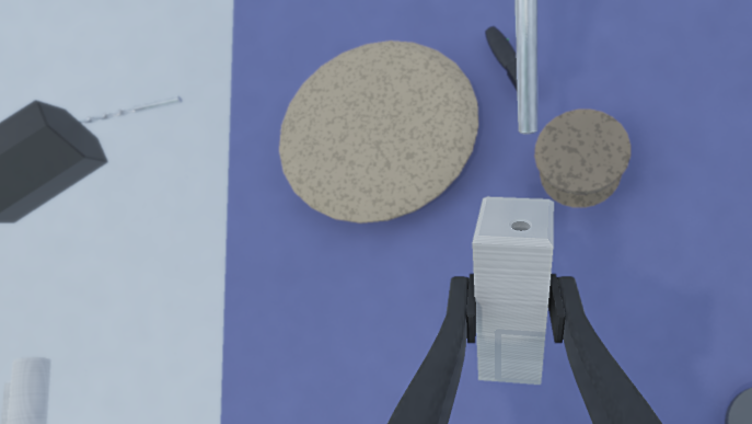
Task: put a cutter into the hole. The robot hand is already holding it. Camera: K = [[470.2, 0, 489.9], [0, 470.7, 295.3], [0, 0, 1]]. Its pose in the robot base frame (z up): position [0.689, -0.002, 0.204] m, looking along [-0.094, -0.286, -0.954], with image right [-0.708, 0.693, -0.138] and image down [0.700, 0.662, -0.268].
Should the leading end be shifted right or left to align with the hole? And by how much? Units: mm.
left, 0.9 mm
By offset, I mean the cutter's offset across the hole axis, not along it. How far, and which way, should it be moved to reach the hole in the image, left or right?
0.9 mm left
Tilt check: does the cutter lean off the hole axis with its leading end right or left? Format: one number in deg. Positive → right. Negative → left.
3
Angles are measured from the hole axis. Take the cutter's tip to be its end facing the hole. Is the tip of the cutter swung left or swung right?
It's swung right.
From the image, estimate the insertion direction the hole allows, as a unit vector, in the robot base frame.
[0.46, 0.33, -0.83]
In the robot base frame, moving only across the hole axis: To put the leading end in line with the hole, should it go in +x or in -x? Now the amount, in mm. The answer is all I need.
-x, 0.1 mm
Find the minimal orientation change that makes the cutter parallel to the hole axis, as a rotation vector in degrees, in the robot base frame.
[-8, 5, -3]
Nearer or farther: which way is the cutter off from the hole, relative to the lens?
Nearer
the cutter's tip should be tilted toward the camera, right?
no
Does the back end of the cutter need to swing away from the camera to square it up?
No
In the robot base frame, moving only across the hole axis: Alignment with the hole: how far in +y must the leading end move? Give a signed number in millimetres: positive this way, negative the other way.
-1.4
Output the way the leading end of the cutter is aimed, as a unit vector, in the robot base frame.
[0.51, 0.46, -0.73]
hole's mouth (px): [520, 224]
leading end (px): [528, 132]
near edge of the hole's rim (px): [520, 229]
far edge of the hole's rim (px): [520, 219]
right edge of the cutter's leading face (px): [538, 131]
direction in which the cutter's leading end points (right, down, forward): [0.06, 0.86, 0.51]
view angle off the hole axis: 58°
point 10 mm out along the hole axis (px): [522, 184]
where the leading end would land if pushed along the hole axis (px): [524, 227]
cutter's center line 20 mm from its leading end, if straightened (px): [533, 15]
